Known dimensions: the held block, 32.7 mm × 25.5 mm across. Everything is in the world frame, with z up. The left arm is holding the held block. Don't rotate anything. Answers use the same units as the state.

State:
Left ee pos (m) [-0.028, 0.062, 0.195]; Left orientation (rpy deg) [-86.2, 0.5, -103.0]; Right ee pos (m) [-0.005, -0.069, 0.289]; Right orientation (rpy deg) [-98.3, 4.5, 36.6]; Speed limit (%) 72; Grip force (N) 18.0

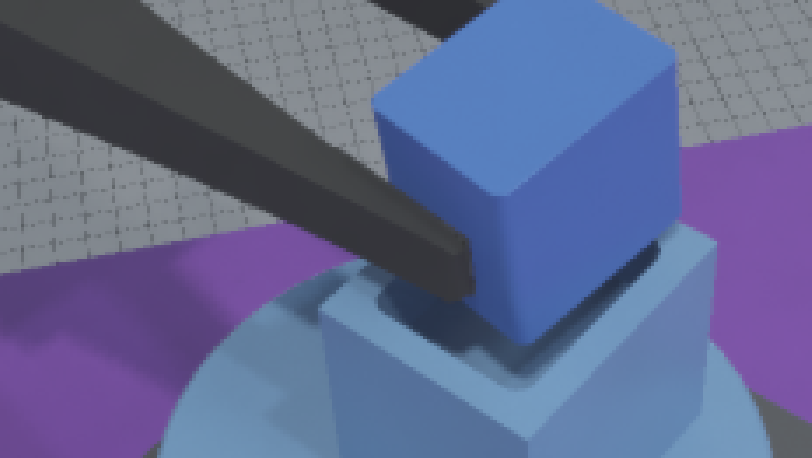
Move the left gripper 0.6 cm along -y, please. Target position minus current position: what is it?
[0.000, -0.006, 0.000]

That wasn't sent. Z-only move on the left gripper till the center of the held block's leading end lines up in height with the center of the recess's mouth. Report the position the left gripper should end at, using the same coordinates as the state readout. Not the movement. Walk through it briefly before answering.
Now at [-0.028, 0.062, 0.195]
Move by [0.000, 0.000, -0.004]
x: -0.028 + 0.000 = -0.028
y: 0.062 + 0.000 = 0.062
z: 0.195 - 0.004 = 0.191
=> [-0.028, 0.062, 0.191]
